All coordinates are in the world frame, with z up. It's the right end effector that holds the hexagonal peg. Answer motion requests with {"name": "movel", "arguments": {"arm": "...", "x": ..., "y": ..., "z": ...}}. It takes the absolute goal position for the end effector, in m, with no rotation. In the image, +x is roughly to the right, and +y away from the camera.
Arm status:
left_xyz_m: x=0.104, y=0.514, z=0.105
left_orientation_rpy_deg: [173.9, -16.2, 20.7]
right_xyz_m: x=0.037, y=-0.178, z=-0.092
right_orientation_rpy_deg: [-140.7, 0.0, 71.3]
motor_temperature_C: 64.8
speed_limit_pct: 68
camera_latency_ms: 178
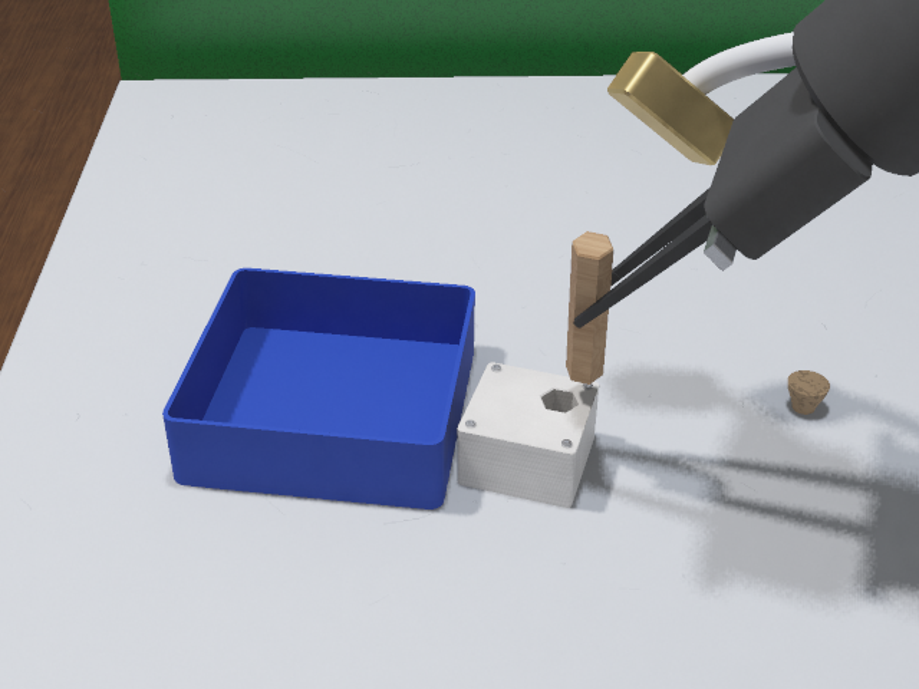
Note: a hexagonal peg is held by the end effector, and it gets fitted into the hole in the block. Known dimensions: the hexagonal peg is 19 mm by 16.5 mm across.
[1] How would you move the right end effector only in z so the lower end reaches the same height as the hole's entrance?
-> {"name": "movel", "arguments": {"arm": "right", "x": 0.037, "y": -0.178, "z": -0.107}}
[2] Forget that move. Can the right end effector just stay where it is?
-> {"name": "movel", "arguments": {"arm": "right", "x": 0.037, "y": -0.178, "z": -0.092}}
